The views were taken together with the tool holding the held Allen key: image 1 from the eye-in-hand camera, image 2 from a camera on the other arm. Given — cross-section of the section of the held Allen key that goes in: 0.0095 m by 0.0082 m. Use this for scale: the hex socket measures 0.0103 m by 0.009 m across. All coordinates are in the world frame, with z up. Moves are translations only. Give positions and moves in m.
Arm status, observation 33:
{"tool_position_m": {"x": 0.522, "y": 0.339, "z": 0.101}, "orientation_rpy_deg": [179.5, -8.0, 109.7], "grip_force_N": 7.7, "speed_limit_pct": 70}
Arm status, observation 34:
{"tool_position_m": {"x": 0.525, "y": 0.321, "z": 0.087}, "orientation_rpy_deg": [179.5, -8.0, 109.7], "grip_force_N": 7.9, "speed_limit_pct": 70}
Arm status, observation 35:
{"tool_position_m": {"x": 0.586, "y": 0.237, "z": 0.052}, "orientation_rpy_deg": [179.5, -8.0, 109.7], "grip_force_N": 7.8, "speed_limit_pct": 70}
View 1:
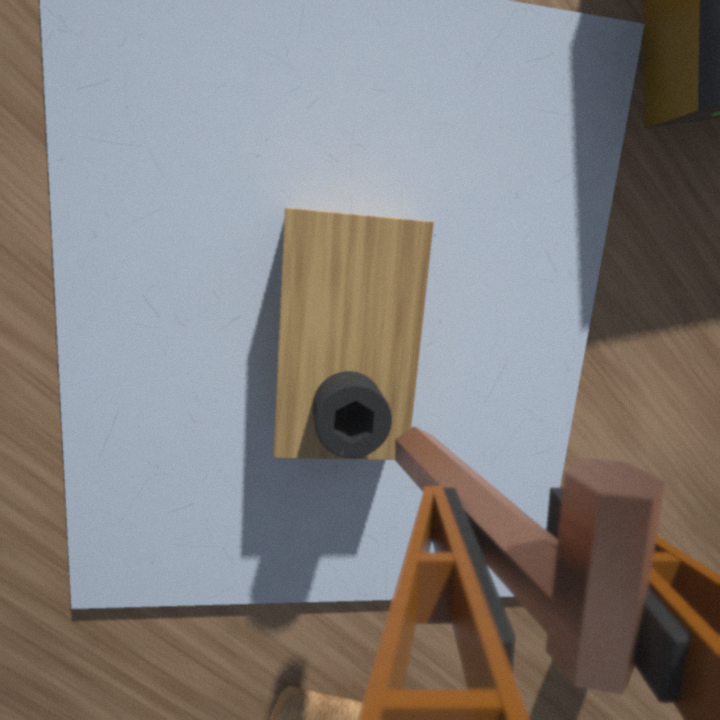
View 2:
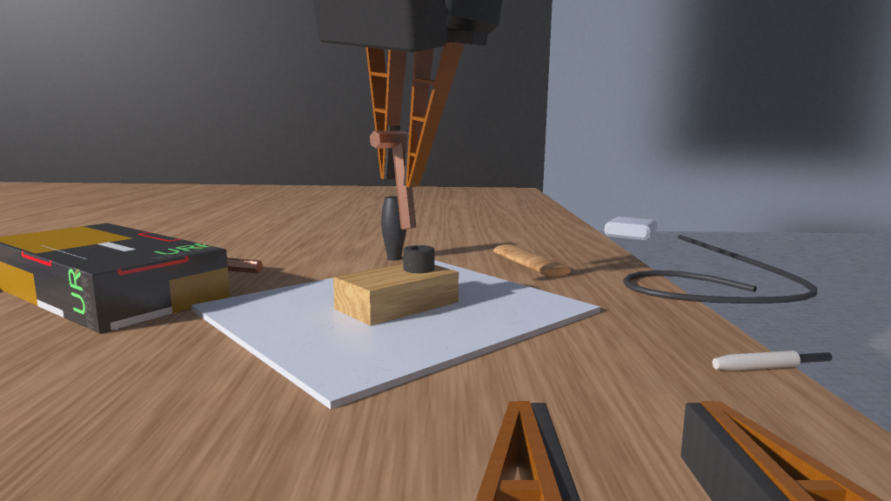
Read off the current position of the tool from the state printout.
{"x": 0.586, "y": 0.237, "z": 0.052}
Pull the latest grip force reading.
7.8 N
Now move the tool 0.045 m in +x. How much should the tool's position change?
{"x": 0.045, "y": 0.000, "z": 0.000}
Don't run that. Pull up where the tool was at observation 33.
{"x": 0.522, "y": 0.339, "z": 0.101}
